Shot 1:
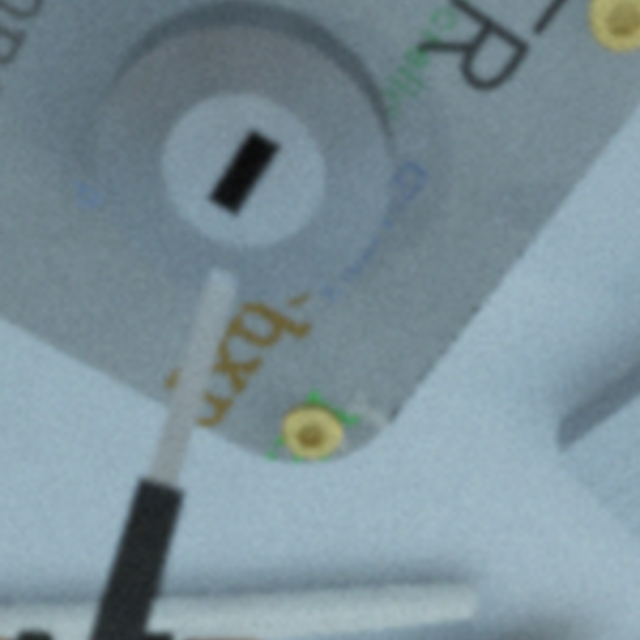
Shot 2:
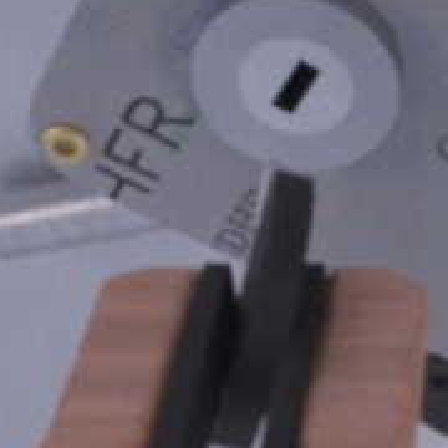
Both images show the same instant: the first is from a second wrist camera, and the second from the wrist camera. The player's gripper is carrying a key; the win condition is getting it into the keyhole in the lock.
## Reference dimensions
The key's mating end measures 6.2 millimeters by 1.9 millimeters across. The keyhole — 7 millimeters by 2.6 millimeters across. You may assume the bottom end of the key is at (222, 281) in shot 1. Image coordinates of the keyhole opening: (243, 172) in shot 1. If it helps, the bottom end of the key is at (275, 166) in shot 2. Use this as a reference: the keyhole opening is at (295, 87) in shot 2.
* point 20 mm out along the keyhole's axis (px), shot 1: (216, 310)
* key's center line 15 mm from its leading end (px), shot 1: (171, 449)
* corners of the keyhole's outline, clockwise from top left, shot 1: (251, 126), (282, 145), (236, 217), (205, 199)
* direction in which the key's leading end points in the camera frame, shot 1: [0.15, -0.84, 0.51]
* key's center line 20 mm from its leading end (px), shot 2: (267, 249)
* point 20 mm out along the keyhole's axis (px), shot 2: (266, 203)
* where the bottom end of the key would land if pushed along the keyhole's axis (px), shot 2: (296, 81)
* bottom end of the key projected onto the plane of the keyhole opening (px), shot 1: (242, 181)

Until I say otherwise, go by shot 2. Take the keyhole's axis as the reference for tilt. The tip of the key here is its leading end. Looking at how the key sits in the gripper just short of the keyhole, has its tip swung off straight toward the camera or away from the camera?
Its tip has swung 17.7° away from the camera.

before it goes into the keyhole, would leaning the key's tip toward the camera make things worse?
no

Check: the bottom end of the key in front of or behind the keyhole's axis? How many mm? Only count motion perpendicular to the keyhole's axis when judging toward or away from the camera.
0.7 mm in front

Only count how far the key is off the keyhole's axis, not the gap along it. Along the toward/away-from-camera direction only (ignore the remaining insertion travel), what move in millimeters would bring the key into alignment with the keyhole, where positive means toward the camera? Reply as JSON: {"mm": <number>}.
{"mm": -0.7}

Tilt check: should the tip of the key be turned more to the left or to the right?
right

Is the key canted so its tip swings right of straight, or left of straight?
Left

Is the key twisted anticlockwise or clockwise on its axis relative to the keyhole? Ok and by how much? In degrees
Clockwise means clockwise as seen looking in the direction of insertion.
14.2 degrees anticlockwise

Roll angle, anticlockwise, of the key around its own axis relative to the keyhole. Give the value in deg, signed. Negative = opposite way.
+14.2

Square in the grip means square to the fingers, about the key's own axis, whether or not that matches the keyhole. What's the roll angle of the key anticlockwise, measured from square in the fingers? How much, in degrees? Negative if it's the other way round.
-18.9
